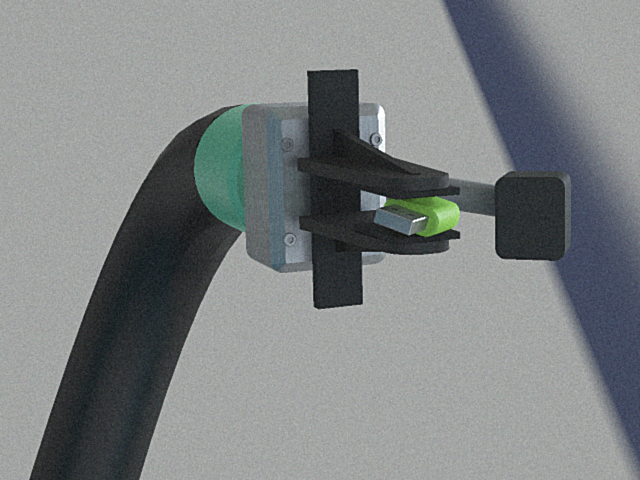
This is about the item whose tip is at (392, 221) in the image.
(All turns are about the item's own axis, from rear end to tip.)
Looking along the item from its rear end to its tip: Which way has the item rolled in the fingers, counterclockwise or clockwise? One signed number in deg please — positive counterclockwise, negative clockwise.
16
